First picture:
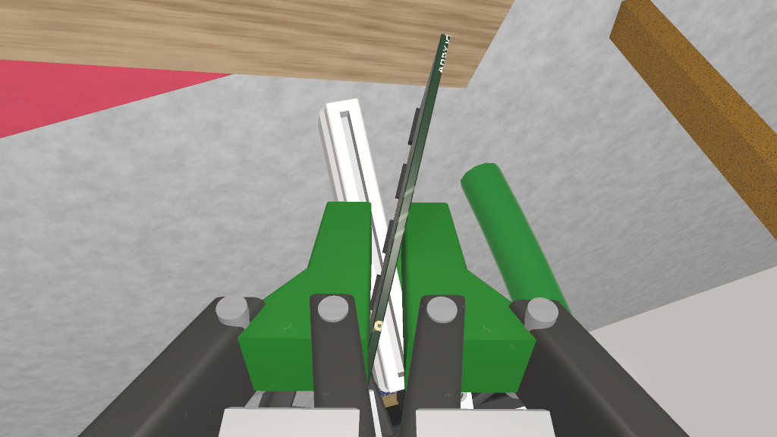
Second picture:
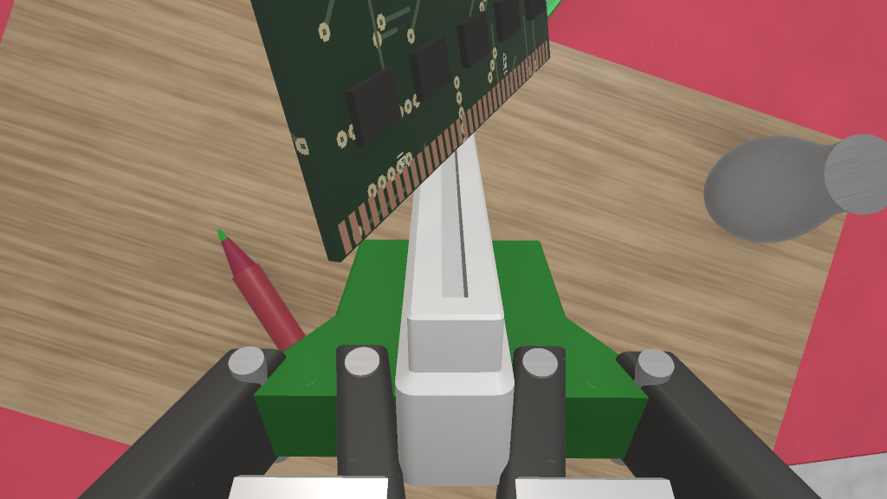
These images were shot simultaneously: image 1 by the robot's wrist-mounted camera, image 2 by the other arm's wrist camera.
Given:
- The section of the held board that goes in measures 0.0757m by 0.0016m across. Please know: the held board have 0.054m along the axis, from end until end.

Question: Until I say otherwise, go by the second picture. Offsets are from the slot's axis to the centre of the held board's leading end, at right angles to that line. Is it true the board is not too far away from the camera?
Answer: Yes

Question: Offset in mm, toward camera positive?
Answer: 2 mm

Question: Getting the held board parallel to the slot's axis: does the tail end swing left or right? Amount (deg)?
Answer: Right, 9°

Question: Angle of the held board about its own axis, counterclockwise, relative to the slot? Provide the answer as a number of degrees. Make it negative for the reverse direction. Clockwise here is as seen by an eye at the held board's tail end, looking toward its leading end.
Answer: -26

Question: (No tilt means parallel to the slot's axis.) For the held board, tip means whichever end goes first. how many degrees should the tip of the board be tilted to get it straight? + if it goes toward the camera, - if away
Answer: +3°

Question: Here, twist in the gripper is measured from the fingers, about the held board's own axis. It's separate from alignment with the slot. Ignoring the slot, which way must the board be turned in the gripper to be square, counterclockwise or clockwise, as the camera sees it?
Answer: It must be turned counterclockwise in the gripper.

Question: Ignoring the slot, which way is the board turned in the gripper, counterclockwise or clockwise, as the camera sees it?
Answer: It's turned clockwise in the gripper.
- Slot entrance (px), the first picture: x=373, y=241
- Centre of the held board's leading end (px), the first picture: x=390, y=244
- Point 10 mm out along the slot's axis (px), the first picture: x=378, y=238
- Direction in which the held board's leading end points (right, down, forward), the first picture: [-0.01, 0.03, 1.00]
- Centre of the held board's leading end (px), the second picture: x=473, y=130
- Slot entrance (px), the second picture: x=449, y=169
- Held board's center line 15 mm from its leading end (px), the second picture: x=458, y=28
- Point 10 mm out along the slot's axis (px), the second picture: x=450, y=107
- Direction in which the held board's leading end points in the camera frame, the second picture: [0.16, 0.85, 0.50]
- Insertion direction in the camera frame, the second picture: [0.00, 0.89, 0.47]
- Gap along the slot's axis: 0.007 m
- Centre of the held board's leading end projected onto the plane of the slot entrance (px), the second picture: x=471, y=174
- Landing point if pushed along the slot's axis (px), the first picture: x=386, y=245

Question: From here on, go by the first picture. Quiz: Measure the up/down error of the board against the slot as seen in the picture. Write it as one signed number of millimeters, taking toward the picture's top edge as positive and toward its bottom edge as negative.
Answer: -1 mm

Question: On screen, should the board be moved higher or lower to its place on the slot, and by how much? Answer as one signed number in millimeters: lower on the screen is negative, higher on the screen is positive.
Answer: +1 mm
